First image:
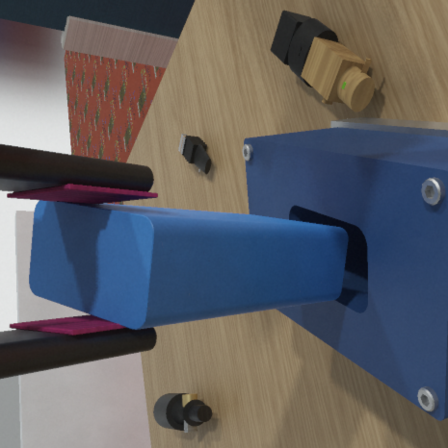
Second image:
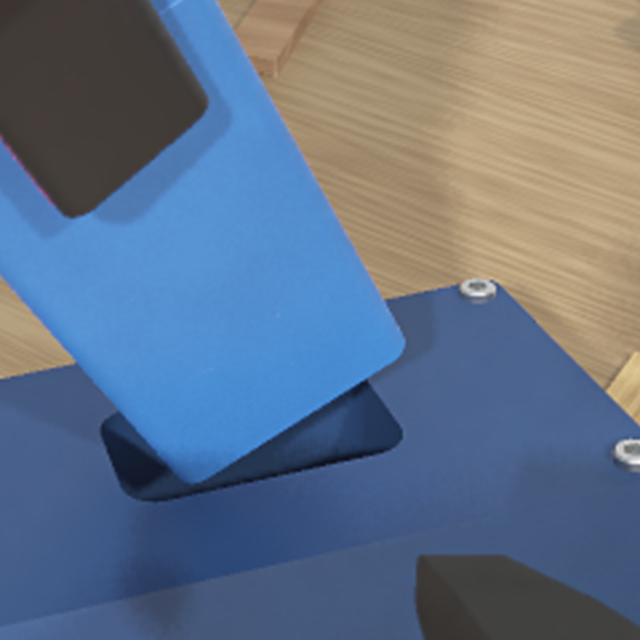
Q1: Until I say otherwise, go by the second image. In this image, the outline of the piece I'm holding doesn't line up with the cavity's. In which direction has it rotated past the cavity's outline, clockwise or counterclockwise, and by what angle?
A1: Counterclockwise, 3°.
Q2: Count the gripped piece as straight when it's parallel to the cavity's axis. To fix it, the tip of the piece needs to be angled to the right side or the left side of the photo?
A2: It needs to be angled to the left side.
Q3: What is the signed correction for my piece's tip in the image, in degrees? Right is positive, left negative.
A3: -20°
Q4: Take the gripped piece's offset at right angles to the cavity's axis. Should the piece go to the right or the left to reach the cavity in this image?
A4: The left
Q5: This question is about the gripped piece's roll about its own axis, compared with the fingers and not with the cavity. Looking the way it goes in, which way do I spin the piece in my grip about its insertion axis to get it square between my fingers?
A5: Counterclockwise
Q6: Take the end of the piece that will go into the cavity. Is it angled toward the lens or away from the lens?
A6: Away from the lens
